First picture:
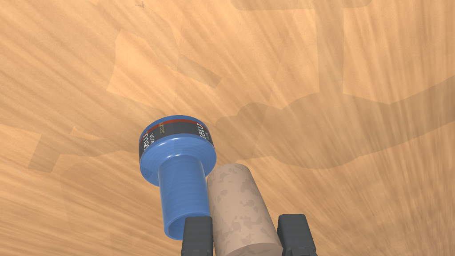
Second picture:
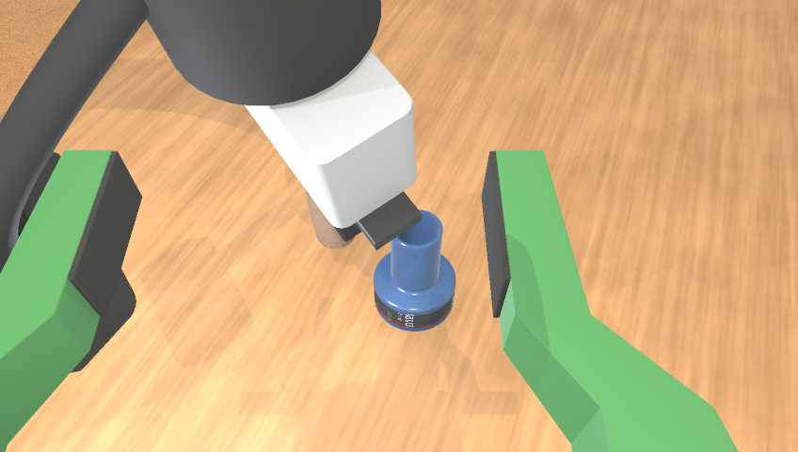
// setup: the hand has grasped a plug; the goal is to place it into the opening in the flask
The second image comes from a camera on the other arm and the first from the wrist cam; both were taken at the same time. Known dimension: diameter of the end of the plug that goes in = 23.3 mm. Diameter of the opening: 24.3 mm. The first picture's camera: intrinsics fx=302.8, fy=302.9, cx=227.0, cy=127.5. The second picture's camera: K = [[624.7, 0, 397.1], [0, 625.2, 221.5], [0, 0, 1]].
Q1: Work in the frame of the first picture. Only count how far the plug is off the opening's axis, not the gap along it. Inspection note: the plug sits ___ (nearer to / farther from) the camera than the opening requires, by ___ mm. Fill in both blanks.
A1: Nearer to, 36.0 mm

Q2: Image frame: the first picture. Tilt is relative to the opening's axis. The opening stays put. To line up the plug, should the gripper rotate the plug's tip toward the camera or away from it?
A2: Rotate the tip 2° toward the camera.

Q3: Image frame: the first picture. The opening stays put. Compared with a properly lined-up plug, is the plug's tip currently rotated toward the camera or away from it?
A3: The tip is rotated 2° away from the camera.

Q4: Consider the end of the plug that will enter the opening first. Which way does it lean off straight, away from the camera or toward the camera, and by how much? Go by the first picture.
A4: Away from the camera, 2°

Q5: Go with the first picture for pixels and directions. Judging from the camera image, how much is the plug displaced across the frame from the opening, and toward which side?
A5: 23.4 mm toward the right

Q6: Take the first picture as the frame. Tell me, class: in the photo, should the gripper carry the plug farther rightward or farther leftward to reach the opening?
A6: It should carry it farther leftward.

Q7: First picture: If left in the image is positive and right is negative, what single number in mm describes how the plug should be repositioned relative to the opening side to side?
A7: +23.4 mm

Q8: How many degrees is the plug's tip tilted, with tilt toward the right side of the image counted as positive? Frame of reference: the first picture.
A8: 2°

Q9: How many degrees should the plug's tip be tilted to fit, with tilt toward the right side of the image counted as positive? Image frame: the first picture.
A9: -2°
